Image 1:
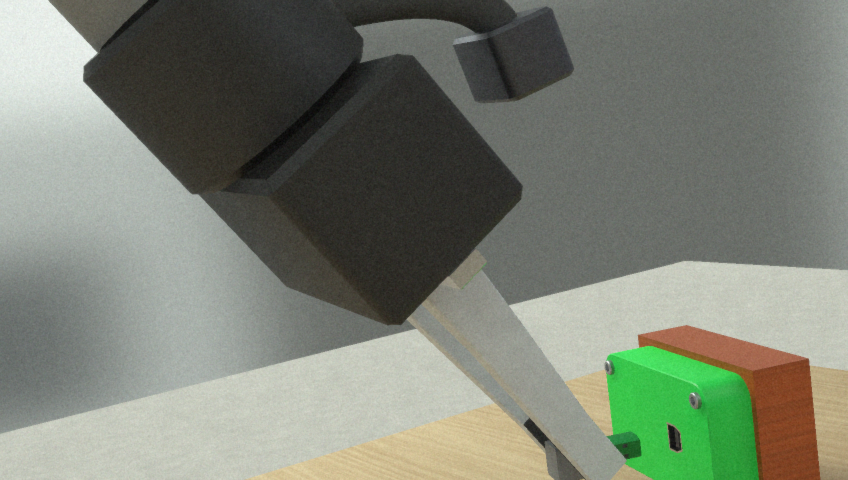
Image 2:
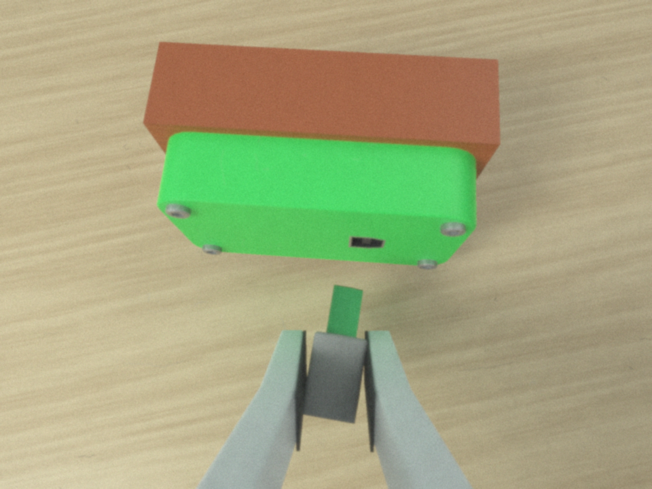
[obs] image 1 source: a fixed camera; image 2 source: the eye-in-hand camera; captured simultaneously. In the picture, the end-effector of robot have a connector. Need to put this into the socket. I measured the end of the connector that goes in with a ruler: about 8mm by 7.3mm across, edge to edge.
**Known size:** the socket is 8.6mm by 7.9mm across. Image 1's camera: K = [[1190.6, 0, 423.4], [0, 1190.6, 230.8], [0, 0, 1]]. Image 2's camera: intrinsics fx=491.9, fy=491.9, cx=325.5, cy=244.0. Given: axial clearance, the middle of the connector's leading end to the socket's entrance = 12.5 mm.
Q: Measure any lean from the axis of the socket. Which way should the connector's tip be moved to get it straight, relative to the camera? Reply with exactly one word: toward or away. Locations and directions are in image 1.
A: away
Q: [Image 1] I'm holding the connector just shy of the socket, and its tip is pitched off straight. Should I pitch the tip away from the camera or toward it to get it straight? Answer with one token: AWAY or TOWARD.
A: AWAY
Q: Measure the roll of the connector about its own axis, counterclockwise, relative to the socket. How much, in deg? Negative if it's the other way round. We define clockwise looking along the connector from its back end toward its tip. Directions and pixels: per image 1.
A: 0
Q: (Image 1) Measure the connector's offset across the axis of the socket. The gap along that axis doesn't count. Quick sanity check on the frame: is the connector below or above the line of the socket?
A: Above
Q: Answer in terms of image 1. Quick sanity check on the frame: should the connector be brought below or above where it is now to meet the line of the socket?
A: Below
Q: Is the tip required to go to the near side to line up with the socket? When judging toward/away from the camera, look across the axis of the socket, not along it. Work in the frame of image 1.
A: yes
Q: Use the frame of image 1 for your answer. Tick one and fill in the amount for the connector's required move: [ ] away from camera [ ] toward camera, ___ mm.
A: Toward camera, 4 mm
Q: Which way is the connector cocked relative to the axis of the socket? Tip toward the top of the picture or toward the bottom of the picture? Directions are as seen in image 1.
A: down
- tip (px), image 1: [637, 445]
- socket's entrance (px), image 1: [674, 438]
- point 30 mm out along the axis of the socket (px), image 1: [595, 457]
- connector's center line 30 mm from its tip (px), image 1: [554, 461]
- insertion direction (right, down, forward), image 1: [0.94, -0.15, 0.29]
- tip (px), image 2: [348, 289]
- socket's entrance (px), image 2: [366, 242]
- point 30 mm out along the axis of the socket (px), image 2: [360, 362]
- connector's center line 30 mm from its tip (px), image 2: [328, 414]
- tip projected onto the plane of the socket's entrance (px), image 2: [351, 242]
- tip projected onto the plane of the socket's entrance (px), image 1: [669, 437]
